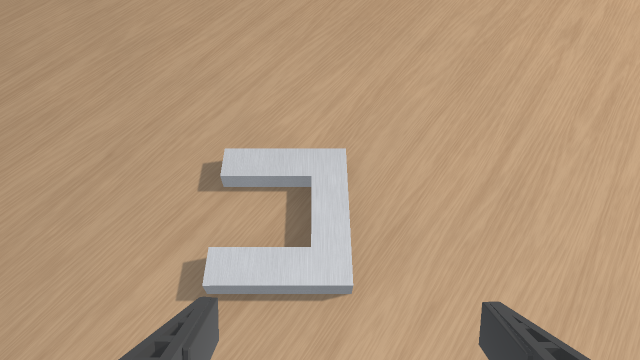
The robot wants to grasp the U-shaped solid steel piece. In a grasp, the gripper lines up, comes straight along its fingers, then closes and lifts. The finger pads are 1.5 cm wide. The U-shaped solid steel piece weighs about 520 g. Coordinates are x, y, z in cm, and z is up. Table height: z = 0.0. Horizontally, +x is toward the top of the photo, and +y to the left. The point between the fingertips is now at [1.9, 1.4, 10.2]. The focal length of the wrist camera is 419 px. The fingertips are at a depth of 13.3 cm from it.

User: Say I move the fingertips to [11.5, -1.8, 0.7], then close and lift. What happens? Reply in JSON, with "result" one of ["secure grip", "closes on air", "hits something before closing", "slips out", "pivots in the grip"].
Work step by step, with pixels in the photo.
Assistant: Open fingertips: [318, 213] and [448, 215]
Their height above the table: 0.7 cm
Way in: a finger hits the U-shaped solid steel piece at [311, 231].
Answer: {"result": "hits something before closing"}

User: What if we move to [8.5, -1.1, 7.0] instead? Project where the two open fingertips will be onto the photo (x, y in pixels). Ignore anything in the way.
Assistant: [304, 198] and [480, 201]

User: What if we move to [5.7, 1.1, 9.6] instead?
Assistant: [245, 224] and [462, 227]
